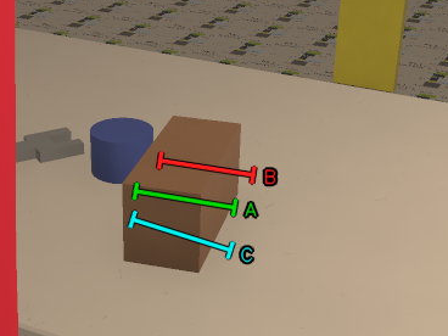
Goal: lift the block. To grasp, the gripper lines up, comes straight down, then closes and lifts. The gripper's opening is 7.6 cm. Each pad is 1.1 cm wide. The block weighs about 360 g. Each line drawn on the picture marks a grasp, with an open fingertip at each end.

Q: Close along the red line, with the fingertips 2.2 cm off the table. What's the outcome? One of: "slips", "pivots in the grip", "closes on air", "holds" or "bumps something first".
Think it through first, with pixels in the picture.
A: Open fingertips: [160, 160] and [253, 175]
Way in: clear.
The fingers overlap it by 3.9 cm from their tips.
Width at the pads: 5.3 cm
Once gripped, the pads press on it head-on.
Weight: about 360 g
Center of mass: [185, 189], 5.9 cm horizontally from the middle of where it's gripped
The pads can hold that.
Answer: holds
